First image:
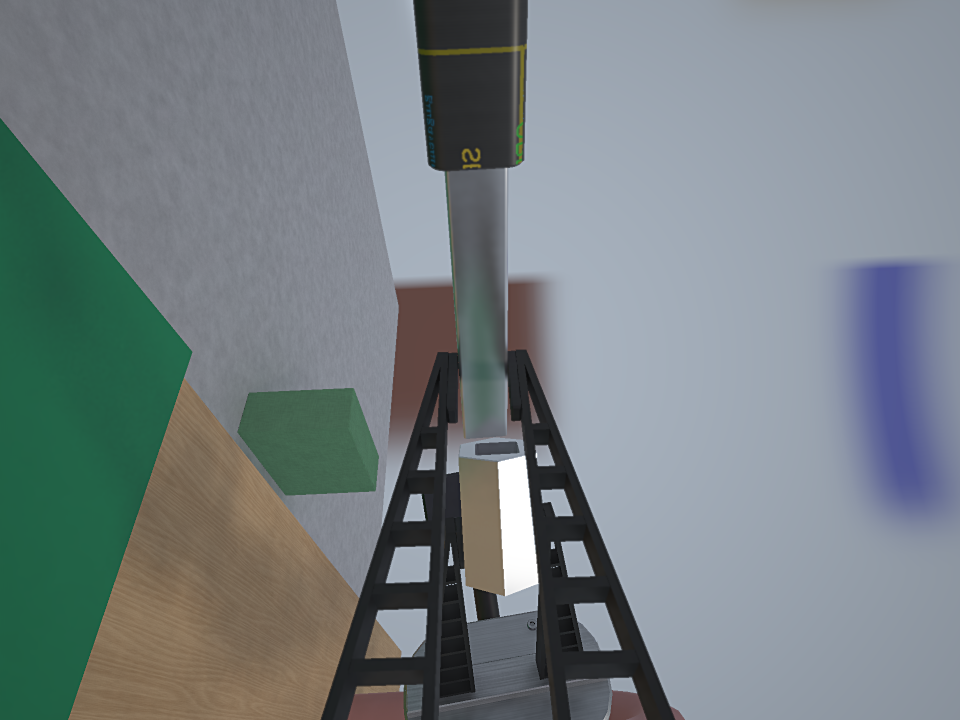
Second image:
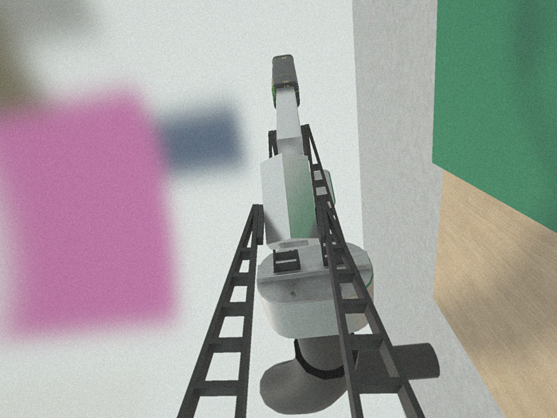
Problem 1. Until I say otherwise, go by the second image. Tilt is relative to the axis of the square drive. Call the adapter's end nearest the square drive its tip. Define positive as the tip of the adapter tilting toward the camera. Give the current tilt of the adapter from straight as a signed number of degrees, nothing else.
33
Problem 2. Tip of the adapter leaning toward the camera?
Yes
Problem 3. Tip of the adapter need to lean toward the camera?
No
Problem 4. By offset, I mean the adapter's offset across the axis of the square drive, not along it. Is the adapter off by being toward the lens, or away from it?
Away from the lens, 4.4 mm.
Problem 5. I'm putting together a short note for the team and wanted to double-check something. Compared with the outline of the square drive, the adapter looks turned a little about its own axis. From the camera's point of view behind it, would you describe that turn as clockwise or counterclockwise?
Counterclockwise
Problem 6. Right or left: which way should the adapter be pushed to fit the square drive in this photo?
It should be pushed to the right.
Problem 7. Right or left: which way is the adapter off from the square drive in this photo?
It's off to the left.
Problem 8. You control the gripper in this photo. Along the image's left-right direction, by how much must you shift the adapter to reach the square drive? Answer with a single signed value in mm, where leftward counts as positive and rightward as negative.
-3.1 mm
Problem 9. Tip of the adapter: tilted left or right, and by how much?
Left by 2°
